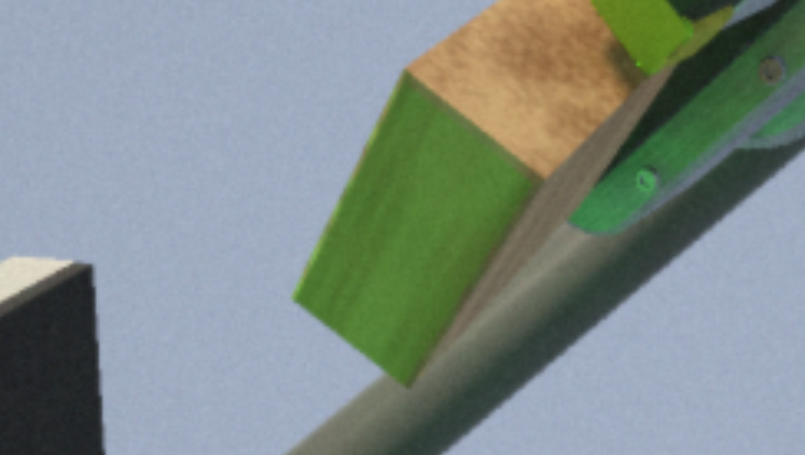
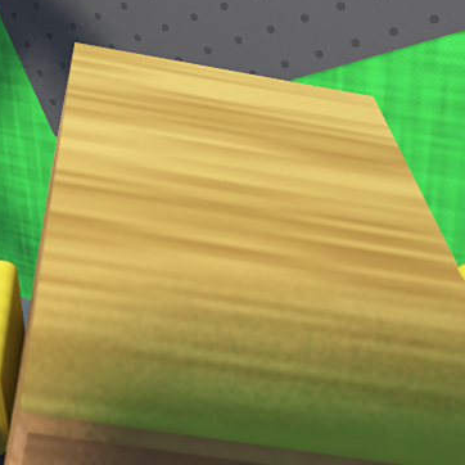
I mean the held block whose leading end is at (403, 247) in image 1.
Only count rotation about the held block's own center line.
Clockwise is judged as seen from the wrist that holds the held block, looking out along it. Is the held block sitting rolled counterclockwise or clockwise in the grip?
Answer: Clockwise

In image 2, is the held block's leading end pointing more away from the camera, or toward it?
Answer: Away
